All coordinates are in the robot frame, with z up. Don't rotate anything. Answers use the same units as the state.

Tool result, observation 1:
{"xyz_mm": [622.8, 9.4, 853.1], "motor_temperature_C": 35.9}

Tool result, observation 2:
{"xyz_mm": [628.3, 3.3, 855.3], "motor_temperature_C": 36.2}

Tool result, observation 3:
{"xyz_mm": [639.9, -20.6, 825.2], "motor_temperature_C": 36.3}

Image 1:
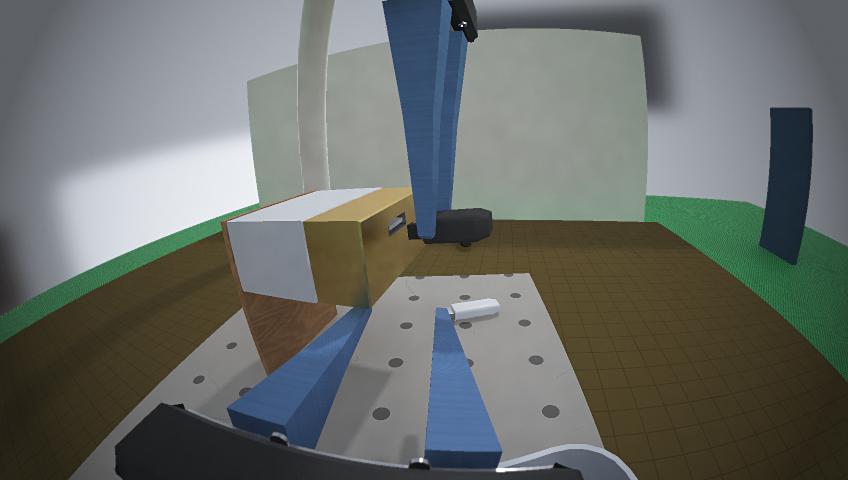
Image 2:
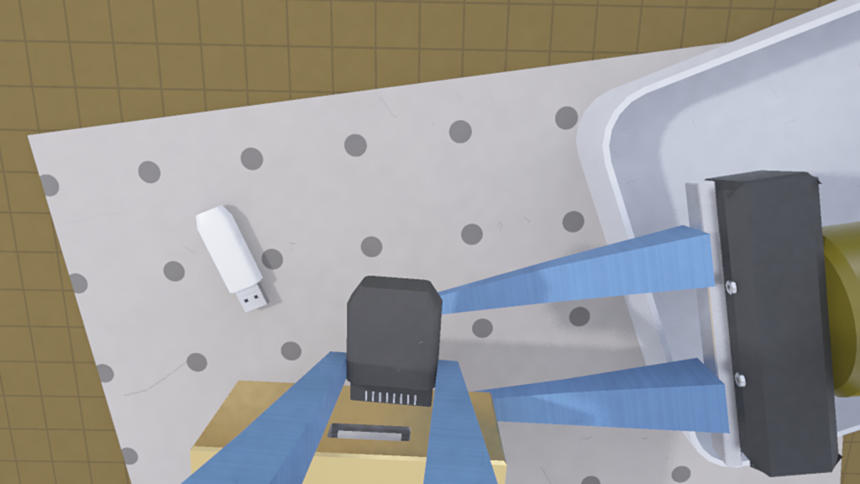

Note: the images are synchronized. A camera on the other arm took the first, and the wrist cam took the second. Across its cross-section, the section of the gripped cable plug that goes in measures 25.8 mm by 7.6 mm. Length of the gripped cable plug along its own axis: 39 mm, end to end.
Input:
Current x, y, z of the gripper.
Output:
[639.9, -20.6, 825.2]
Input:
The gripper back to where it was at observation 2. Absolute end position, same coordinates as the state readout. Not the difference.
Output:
[628.3, 3.3, 855.3]
